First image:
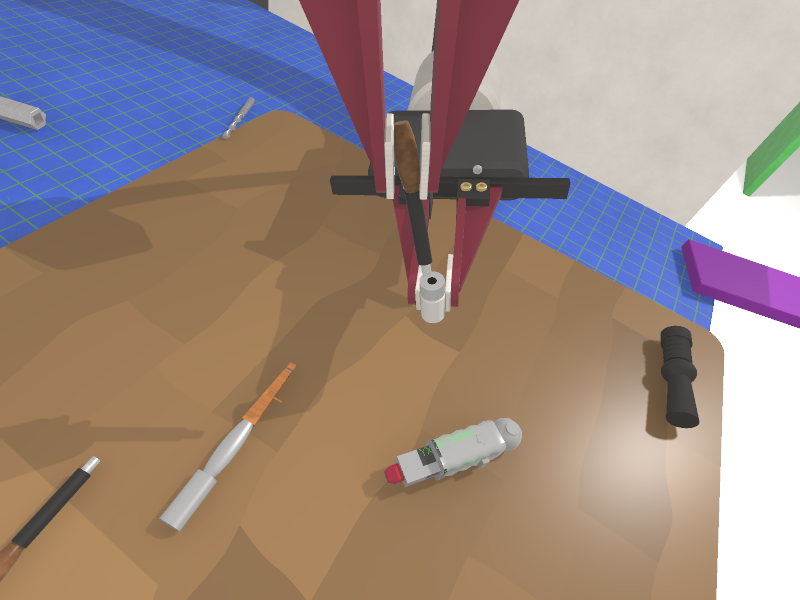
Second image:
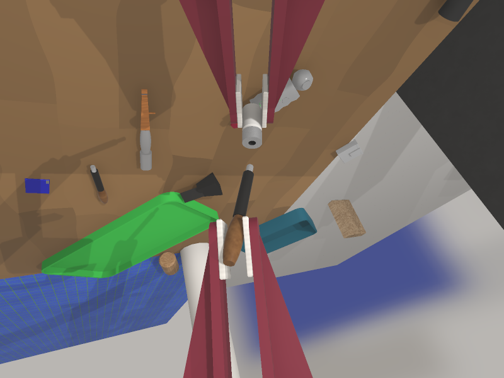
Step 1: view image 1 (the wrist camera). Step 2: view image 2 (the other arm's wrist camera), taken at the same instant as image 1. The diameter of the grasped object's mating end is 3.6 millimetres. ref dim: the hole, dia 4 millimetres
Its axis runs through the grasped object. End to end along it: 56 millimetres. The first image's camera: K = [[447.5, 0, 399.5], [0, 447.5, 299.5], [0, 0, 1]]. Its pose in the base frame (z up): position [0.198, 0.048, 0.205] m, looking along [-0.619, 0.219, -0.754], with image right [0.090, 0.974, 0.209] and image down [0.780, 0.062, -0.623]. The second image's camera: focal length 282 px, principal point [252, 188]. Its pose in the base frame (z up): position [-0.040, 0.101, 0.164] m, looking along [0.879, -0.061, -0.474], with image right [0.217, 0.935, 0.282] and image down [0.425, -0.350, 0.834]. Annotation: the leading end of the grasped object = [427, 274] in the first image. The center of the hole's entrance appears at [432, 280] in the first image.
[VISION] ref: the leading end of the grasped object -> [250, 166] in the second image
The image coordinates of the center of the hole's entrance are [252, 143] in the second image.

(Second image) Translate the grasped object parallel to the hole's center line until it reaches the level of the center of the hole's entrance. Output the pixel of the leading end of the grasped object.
[250, 149]

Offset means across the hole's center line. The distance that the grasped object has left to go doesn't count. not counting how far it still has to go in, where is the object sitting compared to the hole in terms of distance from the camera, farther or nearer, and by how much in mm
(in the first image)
nearer, 6.1 mm

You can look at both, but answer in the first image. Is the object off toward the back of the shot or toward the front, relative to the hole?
Toward the front

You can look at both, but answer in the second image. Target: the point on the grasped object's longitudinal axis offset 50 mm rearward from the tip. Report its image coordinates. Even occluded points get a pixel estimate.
[232, 249]

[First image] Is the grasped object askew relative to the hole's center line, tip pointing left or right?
right

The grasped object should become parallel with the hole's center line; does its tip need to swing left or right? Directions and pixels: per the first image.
left

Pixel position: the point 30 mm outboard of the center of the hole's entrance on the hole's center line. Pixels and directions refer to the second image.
[252, 194]

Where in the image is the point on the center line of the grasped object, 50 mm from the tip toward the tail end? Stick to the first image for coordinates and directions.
[404, 143]

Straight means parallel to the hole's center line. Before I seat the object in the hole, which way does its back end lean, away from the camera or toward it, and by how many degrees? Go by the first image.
Away from the camera, by 17 degrees.

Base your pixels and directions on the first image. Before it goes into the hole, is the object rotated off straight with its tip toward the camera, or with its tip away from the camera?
It's rotated with its tip toward the camera.

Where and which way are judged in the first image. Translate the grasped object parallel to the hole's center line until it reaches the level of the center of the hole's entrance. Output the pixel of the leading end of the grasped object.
[427, 292]

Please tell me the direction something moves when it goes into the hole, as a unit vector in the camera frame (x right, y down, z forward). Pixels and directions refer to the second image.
[0.00, -0.89, 0.45]
